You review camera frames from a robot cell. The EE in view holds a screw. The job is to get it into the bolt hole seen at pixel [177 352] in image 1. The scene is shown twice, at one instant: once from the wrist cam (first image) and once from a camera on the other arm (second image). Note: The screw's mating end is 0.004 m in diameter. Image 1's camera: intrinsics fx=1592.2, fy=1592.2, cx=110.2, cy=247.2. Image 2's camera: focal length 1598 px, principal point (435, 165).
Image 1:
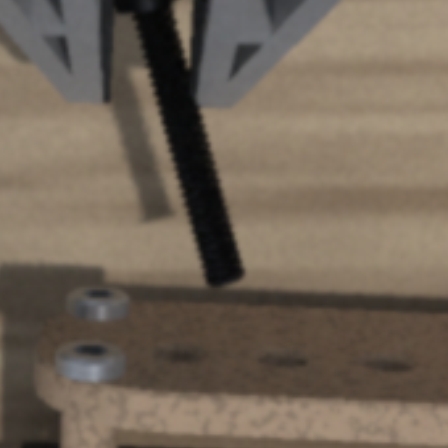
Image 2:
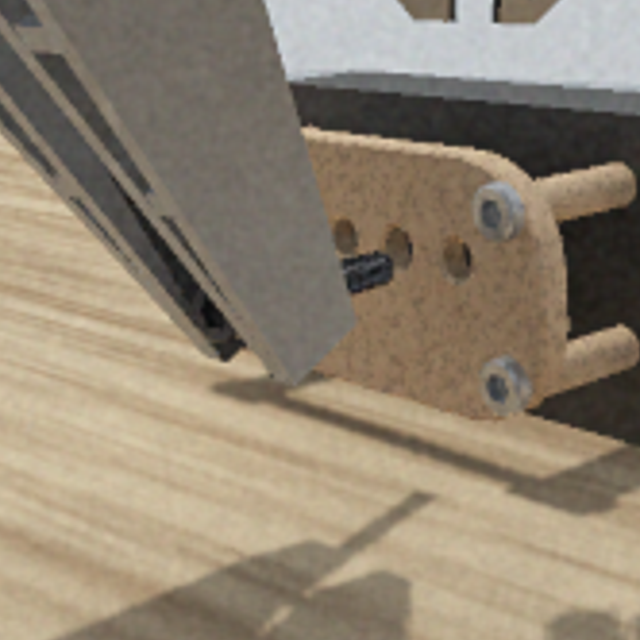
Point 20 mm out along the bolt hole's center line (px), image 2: (313, 295)
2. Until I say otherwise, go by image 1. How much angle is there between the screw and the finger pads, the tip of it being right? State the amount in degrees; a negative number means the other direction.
18
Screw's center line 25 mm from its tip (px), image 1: (155, 23)
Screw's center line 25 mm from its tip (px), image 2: (244, 304)
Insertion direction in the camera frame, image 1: [-0.04, 0.97, 0.24]
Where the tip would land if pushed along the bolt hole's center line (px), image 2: (429, 256)
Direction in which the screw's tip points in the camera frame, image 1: [0.27, 0.91, 0.30]
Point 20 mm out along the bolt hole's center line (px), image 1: (187, 144)
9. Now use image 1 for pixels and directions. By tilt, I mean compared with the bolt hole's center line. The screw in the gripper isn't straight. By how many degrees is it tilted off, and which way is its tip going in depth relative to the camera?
6°, tip away from the camera
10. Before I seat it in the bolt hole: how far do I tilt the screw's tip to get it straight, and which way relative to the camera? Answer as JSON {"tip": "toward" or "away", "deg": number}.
{"tip": "toward", "deg": 6}
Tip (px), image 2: (380, 268)
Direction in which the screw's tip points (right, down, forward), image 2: [0.50, -0.08, 0.86]
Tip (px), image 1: (225, 279)
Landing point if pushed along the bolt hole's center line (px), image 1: (221, 354)
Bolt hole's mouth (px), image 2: (454, 260)
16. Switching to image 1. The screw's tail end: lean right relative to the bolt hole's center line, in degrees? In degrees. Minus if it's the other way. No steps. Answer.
-17
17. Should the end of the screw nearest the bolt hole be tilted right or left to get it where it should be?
left
